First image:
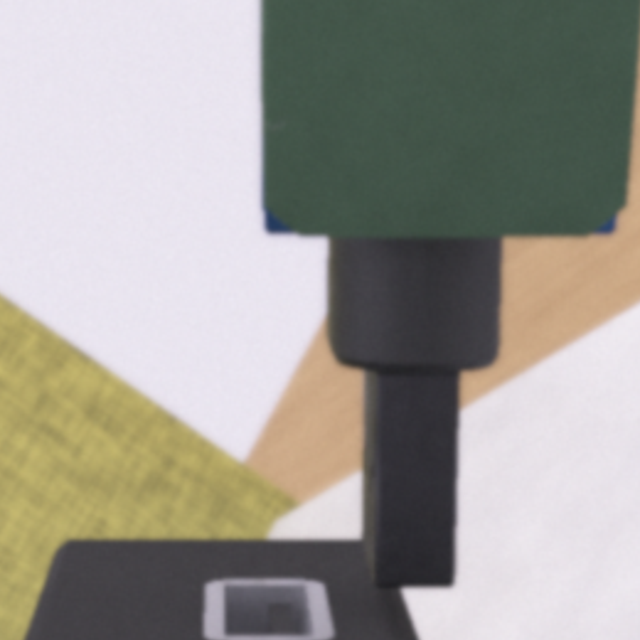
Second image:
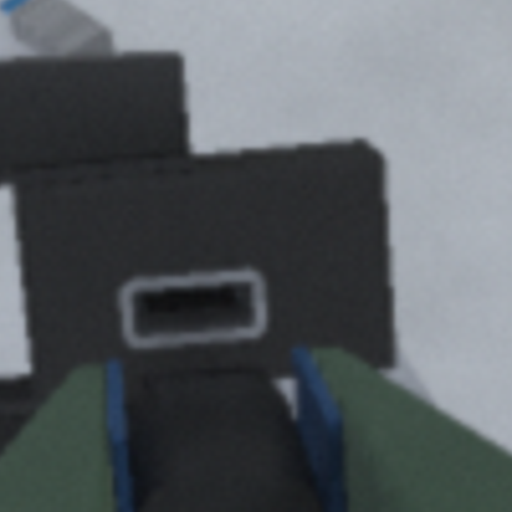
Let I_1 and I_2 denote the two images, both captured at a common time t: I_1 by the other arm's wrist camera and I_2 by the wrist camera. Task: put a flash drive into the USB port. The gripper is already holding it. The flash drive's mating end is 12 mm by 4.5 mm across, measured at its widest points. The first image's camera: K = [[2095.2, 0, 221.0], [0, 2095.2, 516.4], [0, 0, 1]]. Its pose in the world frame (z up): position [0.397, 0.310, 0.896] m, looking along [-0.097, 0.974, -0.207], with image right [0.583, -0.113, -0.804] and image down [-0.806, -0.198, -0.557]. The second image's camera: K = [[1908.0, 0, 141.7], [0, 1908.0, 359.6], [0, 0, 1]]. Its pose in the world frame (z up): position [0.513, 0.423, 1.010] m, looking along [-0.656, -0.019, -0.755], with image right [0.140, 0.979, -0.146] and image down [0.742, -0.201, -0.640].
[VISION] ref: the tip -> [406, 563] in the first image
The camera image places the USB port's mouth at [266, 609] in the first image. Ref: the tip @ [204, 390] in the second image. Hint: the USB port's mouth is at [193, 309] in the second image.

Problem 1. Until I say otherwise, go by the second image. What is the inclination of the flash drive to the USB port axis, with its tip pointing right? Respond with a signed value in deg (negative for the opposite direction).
1

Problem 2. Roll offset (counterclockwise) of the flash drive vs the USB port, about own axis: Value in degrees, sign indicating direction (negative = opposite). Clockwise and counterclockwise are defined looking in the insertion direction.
0

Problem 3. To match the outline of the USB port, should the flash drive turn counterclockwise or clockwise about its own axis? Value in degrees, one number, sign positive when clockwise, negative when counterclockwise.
0

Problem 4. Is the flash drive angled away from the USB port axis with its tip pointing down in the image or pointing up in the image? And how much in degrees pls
0°

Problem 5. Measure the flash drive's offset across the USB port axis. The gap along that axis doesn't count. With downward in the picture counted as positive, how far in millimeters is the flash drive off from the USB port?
+8 mm

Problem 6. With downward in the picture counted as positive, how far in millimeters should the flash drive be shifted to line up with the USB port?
-8 mm
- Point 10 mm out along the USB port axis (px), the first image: [267, 437]
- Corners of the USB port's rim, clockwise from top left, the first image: [223, 584], [305, 584], [314, 637], [224, 637]
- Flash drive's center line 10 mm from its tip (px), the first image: [409, 390]
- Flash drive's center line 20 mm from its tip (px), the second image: [214, 443]
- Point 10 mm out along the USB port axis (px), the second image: [199, 329]
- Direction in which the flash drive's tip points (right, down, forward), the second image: [-0.01, -0.23, 0.97]
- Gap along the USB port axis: 3 mm
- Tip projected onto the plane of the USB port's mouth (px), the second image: [202, 384]
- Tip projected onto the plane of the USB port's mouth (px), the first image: [405, 608]
